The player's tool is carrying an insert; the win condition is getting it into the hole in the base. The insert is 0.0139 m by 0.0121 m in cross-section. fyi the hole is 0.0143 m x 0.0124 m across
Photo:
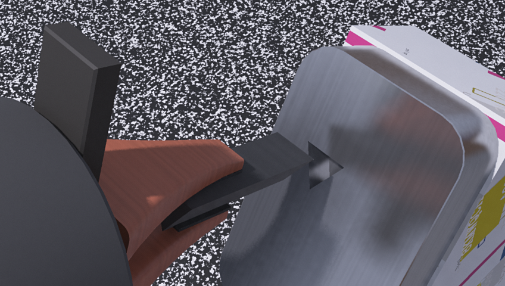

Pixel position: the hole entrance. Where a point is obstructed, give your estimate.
[320, 166]
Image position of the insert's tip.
[291, 157]
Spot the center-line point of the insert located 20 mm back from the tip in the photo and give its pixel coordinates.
[241, 176]
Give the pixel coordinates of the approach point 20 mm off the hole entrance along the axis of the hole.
[276, 176]
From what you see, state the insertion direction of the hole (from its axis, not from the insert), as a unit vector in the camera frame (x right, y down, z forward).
[0.64, -0.11, 0.76]
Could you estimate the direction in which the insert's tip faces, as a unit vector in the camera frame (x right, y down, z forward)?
[0.66, -0.24, 0.71]
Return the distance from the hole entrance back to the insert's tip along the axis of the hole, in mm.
12
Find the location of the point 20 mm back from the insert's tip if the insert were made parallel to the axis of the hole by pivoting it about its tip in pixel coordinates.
[243, 166]
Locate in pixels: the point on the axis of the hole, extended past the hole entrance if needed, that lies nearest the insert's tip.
[294, 171]
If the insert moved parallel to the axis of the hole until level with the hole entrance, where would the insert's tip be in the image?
[317, 151]
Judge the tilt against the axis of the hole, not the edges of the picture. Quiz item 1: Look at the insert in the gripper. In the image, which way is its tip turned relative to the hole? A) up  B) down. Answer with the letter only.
A
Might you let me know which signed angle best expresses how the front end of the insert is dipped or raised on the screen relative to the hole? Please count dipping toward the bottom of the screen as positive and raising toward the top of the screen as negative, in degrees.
-7°
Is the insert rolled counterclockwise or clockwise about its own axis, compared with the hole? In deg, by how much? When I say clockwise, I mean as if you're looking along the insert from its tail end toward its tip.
0°
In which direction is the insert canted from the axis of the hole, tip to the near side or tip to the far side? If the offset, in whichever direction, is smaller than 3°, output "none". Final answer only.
near side
